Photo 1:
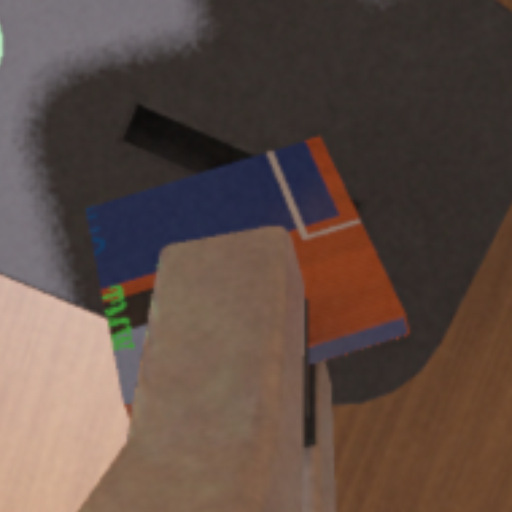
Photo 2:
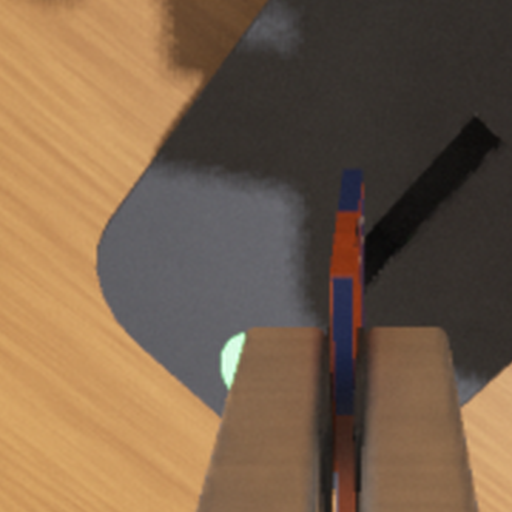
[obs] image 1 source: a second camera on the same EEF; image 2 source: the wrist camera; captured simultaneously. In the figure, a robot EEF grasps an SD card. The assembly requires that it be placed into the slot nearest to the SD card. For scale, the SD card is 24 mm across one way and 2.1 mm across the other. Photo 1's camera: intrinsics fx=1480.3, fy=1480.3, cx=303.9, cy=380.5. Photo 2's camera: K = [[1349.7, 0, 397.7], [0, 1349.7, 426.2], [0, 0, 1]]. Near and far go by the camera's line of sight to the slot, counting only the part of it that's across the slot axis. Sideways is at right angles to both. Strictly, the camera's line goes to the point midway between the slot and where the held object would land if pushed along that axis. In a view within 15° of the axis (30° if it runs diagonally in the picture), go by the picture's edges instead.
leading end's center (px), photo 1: x=205, y=180
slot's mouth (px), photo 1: x=242, y=173
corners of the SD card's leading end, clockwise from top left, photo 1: x=85, y=207, x=319, y=135, x=324, y=153, x=91, y=225
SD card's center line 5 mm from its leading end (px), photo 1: x=213, y=205
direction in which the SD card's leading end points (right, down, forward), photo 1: [-0.21, -0.59, 0.78]
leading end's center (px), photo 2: x=354, y=274
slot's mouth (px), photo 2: x=416, y=206
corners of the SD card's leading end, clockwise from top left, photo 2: x=343, y=168, x=363, y=168, x=365, y=374, x=347, y=374
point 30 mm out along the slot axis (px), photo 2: x=318, y=322
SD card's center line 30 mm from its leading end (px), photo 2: x=345, y=393
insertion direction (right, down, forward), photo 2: [0.33, -0.51, 0.80]
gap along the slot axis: 13.1 mm
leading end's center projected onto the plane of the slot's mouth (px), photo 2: x=394, y=228
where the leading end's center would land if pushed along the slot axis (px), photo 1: x=208, y=155
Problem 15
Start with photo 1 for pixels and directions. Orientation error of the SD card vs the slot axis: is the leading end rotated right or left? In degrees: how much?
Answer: left, 10 degrees
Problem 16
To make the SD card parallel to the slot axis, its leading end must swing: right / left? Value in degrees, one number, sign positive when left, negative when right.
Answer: -10
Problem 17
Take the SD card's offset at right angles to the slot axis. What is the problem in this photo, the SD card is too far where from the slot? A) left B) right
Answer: A
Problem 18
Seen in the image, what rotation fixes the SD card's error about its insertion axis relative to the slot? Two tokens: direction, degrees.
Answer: clockwise 40
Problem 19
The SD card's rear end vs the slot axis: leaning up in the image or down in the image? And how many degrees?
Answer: down, 17 degrees
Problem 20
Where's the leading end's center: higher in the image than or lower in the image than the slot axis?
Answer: higher
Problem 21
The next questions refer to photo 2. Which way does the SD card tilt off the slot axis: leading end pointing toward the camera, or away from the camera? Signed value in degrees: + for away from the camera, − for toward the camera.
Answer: 16
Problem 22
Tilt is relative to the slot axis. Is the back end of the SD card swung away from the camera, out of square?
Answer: No
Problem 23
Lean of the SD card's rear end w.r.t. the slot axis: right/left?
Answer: right
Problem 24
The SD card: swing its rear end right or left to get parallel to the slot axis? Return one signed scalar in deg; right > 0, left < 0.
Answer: -12
